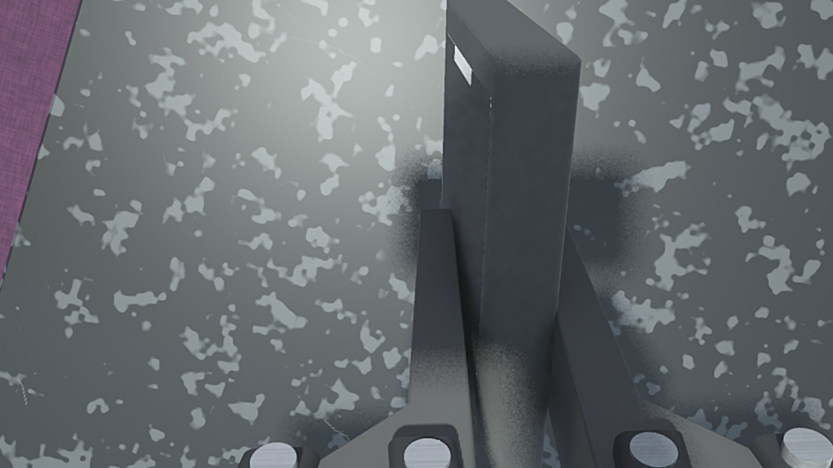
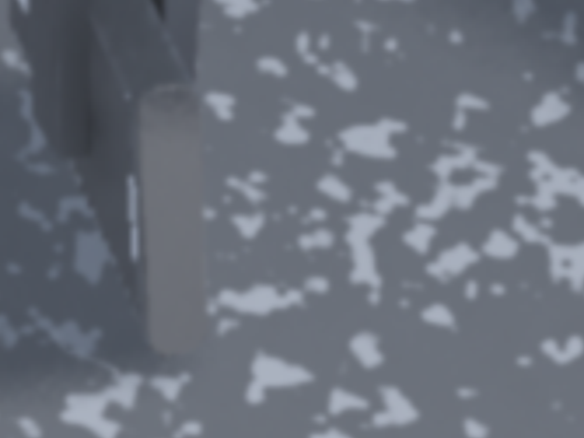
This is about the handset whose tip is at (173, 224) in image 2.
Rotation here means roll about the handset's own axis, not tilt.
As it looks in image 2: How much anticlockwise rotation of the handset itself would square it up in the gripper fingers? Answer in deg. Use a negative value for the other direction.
-5
